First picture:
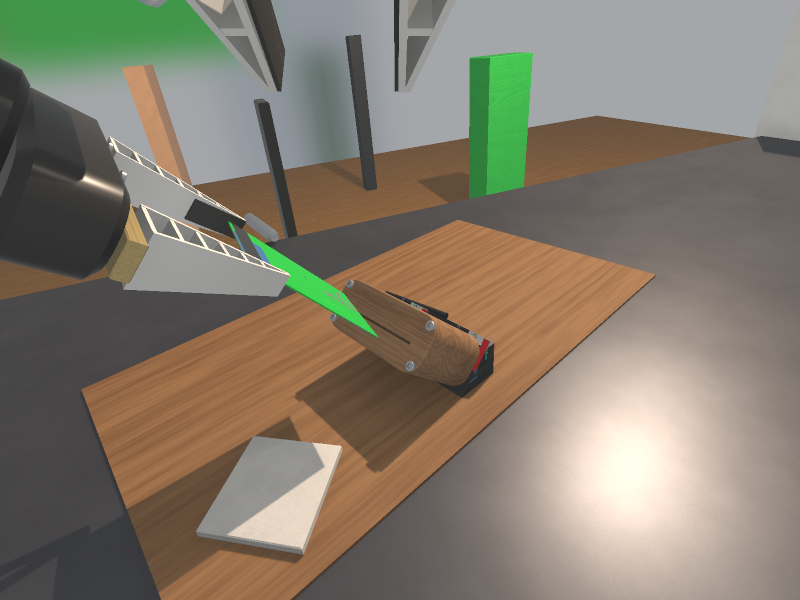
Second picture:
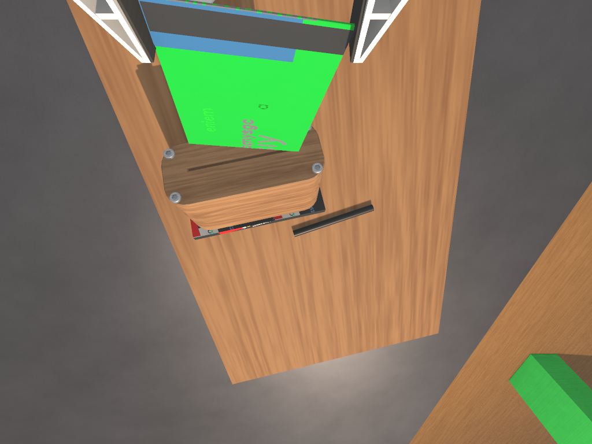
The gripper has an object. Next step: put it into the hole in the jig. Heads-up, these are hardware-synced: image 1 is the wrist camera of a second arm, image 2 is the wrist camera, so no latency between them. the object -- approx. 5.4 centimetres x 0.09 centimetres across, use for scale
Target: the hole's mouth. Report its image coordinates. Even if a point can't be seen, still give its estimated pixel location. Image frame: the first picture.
(379, 325)

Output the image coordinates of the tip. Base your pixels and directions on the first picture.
(359, 314)

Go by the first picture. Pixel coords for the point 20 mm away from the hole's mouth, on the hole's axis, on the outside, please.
(357, 317)

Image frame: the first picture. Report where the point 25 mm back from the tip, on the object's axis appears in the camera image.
(329, 296)

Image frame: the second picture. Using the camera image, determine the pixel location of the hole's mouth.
(238, 159)

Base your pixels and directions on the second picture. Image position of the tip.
(245, 147)

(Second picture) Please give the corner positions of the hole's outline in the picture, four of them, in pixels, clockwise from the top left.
(189, 167), (285, 148), (286, 150), (189, 170)

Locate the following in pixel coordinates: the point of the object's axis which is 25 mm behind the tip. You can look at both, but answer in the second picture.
(246, 123)

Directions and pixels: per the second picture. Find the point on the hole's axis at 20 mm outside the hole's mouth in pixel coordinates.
(231, 141)

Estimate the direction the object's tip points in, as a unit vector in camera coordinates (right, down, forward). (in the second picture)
[-0.17, 0.18, 0.97]

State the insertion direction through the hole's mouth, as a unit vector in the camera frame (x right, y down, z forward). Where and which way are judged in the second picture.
[-0.01, 0.26, 0.97]

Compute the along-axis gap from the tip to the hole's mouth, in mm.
14.1 mm

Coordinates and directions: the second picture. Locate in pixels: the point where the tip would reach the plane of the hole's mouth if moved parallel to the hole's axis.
(248, 159)

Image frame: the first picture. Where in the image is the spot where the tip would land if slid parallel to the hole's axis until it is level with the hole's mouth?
(374, 320)

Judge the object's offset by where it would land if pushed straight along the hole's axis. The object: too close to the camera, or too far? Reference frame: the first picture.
Too far

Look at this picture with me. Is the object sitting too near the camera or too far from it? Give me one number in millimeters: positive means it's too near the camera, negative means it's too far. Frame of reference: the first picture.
-5.4 mm

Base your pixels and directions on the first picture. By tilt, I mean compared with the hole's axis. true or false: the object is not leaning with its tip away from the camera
true

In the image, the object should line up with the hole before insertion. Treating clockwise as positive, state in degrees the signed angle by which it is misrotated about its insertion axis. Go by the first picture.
+13°

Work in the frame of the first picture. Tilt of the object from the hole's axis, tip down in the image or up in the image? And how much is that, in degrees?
down, 7°

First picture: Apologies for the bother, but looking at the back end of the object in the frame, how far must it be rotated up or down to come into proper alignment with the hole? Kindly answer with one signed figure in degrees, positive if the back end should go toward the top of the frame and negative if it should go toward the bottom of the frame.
-7°

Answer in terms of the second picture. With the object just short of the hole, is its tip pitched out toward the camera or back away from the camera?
Back away from the camera

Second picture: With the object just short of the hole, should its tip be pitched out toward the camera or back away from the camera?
Out toward the camera
